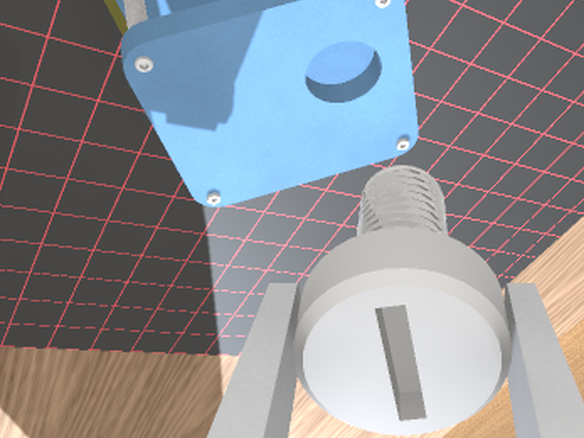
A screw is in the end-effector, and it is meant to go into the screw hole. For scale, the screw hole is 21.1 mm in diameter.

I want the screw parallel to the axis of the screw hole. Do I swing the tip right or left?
Left

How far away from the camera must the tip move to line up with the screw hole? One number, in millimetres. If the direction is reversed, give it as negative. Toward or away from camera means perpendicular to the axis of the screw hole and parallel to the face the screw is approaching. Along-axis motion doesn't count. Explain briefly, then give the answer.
Tip at (402, 201), screw hole at (343, 73)
Gap along the axis ≈ 46.5 mm
Pushed straight in, it lands at (353, 67)
Its miss has a component of 2.0 px toward the camera
Scale that way ≈ 2.83 px/mm
Offset = 2.0 / 2.83 = 0.7 mm
Answer: 0.7

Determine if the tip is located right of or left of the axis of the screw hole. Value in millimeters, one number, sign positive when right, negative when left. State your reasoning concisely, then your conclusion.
Tip at (402, 201), screw hole at (343, 73)
Gap along the axis ≈ 46.5 mm
Pushed straight in, it lands at (353, 67)
Its miss has a component of 10.9 px right
Scale that way ≈ 3.75 px/mm
Offset = 10.9 / 3.75 = 2.9 mm
Answer: 2.9

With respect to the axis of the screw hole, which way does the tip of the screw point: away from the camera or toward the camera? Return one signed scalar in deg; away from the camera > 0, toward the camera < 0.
26

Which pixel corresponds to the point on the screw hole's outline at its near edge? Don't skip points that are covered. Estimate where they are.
(333, 44)

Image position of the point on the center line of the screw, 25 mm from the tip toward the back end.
(402, 260)

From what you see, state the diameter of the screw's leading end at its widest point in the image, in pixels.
77

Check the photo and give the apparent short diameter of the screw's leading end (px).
67

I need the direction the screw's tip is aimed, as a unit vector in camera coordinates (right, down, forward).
[0.00, -0.57, 0.82]

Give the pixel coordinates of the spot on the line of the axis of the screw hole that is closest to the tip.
(391, 206)

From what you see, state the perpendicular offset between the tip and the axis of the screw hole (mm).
3.0
